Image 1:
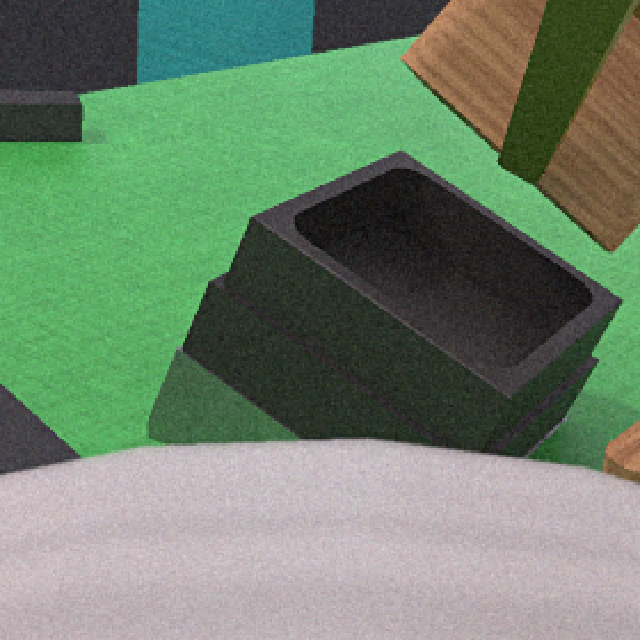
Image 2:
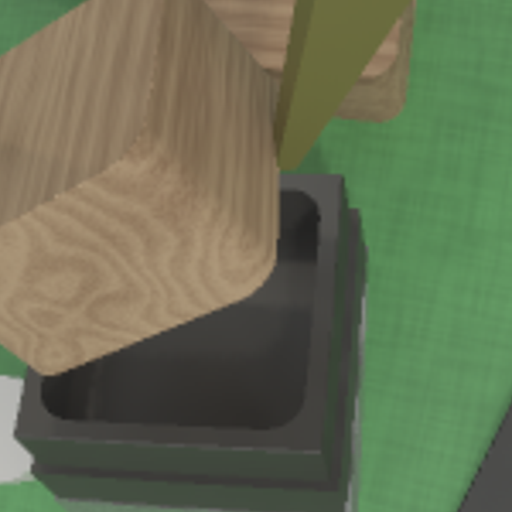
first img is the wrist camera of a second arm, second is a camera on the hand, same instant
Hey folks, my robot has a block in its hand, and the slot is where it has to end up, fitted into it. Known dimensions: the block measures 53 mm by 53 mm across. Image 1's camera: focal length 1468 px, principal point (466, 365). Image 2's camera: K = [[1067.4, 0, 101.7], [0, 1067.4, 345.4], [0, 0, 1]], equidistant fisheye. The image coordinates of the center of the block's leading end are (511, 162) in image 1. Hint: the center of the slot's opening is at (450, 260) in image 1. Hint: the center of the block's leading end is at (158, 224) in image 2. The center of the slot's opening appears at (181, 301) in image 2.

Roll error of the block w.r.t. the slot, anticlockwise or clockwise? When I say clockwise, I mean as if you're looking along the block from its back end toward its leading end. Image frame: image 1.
anticlockwise

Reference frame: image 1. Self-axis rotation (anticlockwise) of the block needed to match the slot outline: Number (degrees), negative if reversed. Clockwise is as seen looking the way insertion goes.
-8.0
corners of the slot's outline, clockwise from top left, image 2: (79, 192), (322, 188), (301, 431), (34, 418)
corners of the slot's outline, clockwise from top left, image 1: (279, 221), (407, 162), (602, 294), (502, 377)
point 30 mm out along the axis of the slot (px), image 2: (144, 223)
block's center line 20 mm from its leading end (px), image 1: (579, 86)
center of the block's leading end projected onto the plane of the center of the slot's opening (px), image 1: (456, 267)

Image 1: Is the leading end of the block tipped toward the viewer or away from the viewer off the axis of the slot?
toward

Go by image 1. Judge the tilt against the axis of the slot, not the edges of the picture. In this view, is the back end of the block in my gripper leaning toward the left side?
No

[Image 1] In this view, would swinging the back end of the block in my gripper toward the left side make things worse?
No
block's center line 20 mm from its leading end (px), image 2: (86, 157)
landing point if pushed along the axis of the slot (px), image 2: (189, 291)

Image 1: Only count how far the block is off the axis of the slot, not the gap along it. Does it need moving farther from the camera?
Yes.

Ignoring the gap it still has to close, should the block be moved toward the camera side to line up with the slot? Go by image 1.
No
